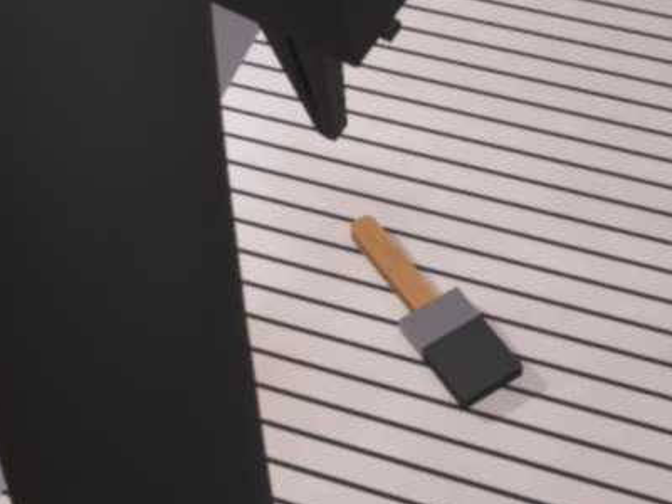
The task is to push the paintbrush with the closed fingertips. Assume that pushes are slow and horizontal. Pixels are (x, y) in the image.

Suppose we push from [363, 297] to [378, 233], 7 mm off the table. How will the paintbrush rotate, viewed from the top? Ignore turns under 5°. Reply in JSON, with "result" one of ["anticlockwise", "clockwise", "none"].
{"result": "clockwise"}
